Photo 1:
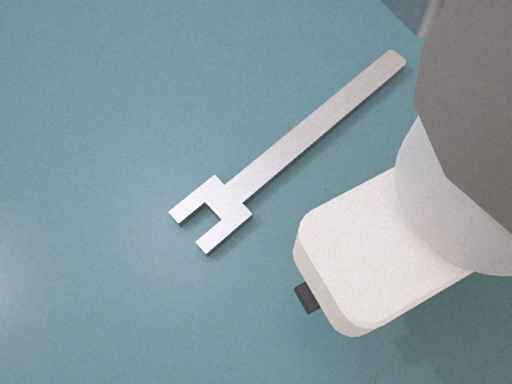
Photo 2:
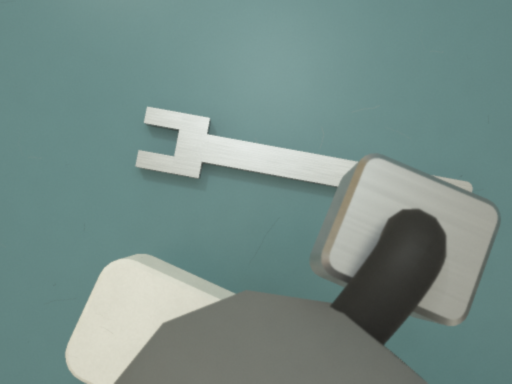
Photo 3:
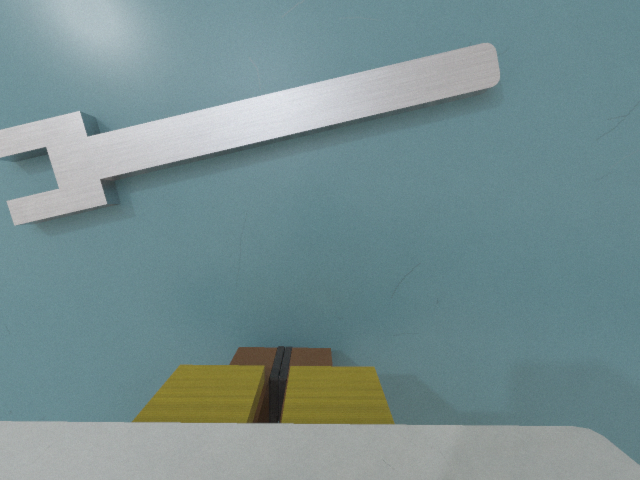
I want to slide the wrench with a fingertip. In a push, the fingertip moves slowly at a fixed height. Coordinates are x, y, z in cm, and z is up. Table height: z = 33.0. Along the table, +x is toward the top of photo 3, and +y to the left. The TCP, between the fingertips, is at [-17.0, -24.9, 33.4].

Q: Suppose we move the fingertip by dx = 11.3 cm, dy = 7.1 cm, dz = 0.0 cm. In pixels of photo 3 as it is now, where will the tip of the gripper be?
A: [50, 16]

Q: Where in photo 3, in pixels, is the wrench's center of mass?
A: [226, 130]

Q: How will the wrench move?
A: It slides, and turns clockwise by about 35° (seen from above).
